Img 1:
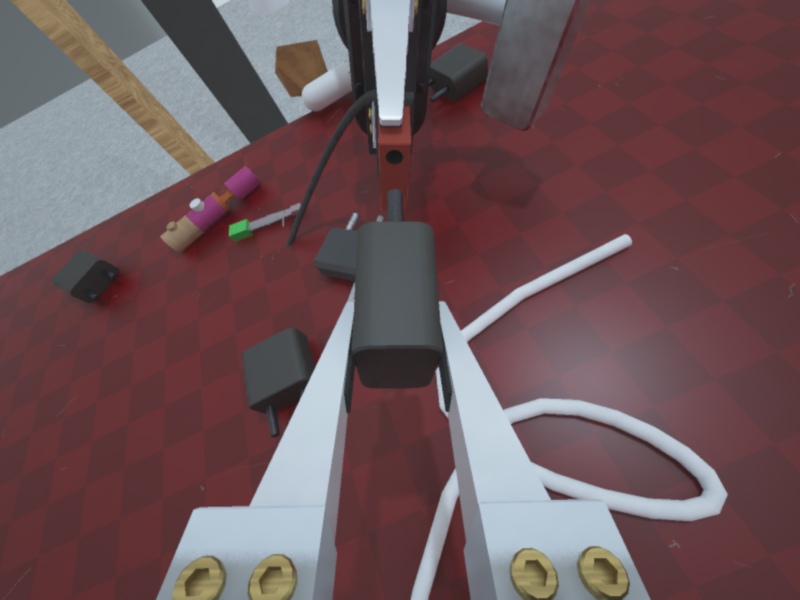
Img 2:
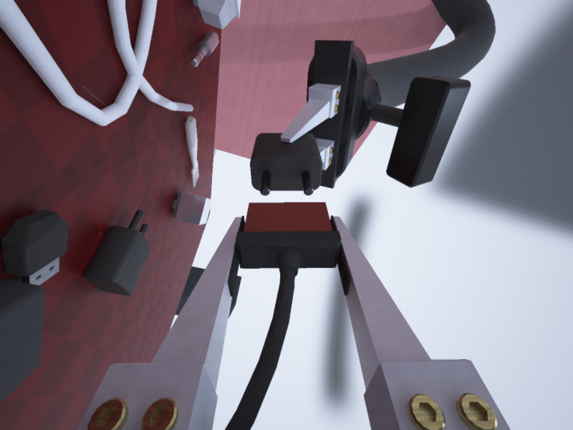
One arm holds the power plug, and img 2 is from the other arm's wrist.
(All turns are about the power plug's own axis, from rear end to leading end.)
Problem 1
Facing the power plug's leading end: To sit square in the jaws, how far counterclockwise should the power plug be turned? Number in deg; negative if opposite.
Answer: 0
